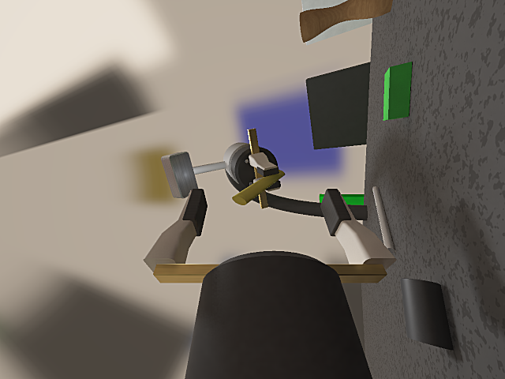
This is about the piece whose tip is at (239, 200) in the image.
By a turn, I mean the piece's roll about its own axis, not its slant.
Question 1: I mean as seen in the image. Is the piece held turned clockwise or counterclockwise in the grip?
clockwise
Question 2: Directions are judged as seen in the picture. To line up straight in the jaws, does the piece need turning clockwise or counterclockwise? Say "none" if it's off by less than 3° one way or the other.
counterclockwise
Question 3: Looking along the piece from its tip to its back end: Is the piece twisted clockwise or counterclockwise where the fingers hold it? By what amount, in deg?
16° clockwise
